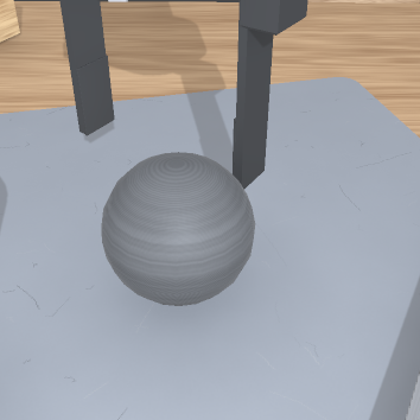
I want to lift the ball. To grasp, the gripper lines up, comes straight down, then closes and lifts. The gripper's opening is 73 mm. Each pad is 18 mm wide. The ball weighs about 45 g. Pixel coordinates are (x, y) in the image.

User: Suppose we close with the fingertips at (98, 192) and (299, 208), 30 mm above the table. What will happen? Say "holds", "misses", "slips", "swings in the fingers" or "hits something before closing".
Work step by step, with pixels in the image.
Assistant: Way in: clear.
The fingers overlap it by 22 mm from their tips.
Width at the pads: 51 mm
Once gripped, the pads press on it about 15° from head-on.
Weight: about 45 g
Center of mass: (179, 228), 12 mm horizontally from the middle of where it's gripped
The pads can hold that.
Answer: holds
